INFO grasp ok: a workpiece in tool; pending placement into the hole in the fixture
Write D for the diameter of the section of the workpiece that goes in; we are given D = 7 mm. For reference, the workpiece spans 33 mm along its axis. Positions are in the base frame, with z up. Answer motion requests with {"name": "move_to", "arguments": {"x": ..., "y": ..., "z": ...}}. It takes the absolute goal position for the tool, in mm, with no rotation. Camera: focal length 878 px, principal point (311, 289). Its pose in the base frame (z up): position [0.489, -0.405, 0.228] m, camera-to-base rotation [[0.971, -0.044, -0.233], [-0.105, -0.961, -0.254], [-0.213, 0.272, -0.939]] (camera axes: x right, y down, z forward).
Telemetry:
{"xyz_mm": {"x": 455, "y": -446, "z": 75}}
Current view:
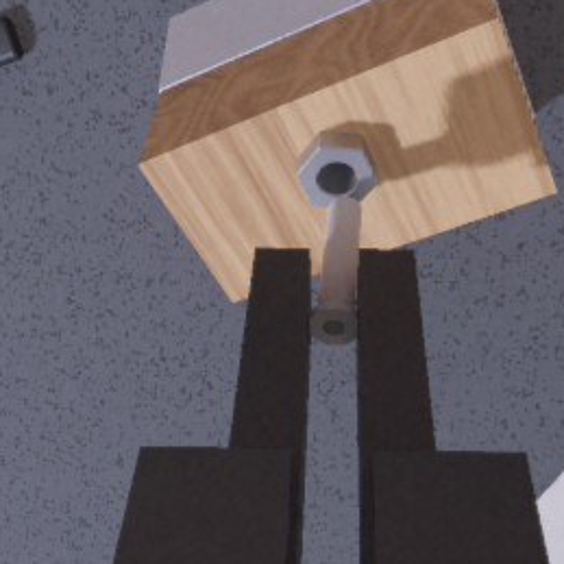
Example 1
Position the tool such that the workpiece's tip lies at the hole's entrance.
{"name": "move_to", "arguments": {"x": 454, "y": -440, "z": 74}}
